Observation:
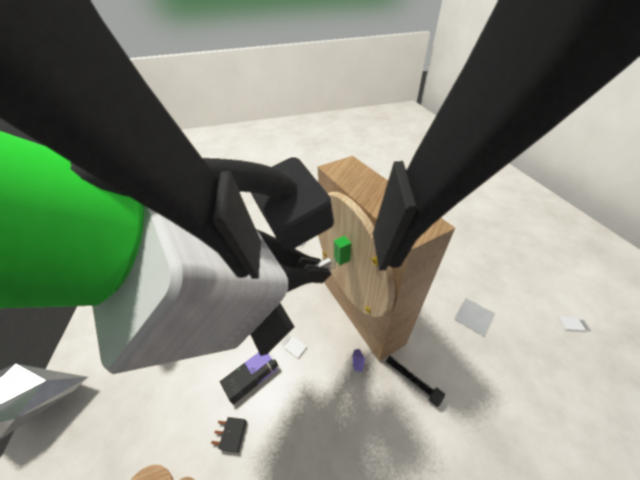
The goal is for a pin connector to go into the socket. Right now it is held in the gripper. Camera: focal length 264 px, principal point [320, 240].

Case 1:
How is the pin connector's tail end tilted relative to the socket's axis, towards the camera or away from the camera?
Towards
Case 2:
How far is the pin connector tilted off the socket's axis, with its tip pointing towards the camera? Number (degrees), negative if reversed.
-7
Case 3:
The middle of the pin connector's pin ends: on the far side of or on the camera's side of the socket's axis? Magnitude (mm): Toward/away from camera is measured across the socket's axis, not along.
Hard to tell from this view: somewhere between 2.0 mm to the camera's side and 9.0 mm to the far side. I'd look again from closer, or from another side.
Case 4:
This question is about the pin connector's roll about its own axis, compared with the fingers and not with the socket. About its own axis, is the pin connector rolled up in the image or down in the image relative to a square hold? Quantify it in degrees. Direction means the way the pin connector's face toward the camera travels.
Hard to tell from this view: probably between 32 deg up and 1 deg up. I'd look again from closer, or from another side.
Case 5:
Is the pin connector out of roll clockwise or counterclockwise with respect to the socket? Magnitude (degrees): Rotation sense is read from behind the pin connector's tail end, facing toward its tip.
Hard to tell from this view: probably between 24 deg clockwise and 7 deg counterclockwise. A closer look or another angle would help.
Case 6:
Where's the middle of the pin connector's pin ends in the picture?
[335, 262]
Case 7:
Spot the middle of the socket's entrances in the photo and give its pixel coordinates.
[336, 253]
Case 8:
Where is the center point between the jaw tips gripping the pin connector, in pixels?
[321, 270]
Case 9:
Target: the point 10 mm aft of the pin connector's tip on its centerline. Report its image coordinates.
[327, 266]
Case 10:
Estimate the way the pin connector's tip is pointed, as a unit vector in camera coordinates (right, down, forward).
[0.82, -0.37, 0.44]
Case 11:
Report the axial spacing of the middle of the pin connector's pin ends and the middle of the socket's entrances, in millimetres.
1.5 mm
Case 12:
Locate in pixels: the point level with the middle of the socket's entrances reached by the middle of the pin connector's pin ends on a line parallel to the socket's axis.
[337, 261]
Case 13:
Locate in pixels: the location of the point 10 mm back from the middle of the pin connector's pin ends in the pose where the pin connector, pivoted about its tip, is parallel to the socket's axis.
[326, 266]
